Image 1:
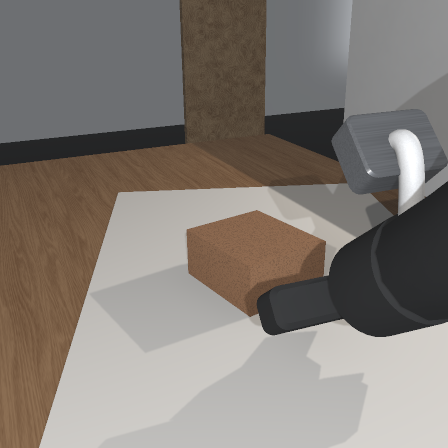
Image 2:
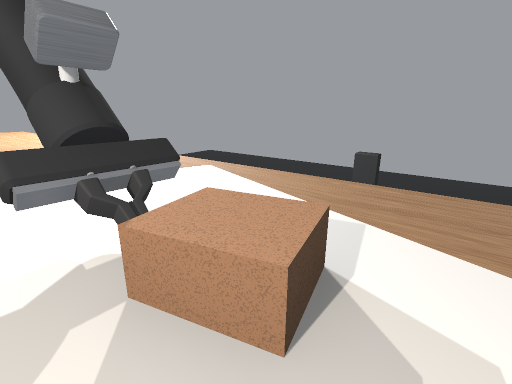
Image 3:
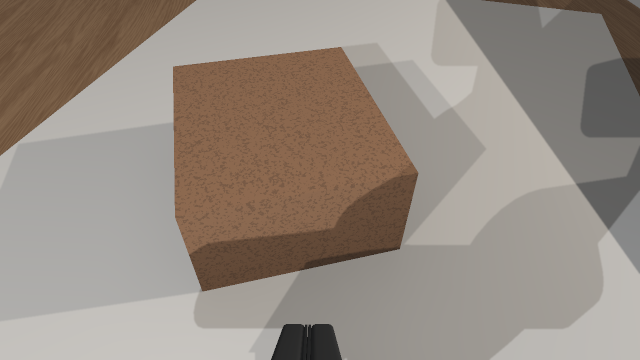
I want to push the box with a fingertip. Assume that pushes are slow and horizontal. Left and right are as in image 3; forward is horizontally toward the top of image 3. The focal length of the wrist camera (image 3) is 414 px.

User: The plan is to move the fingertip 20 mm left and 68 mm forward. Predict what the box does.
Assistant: It slides, and turns clockwise by about 15° (seen from above).
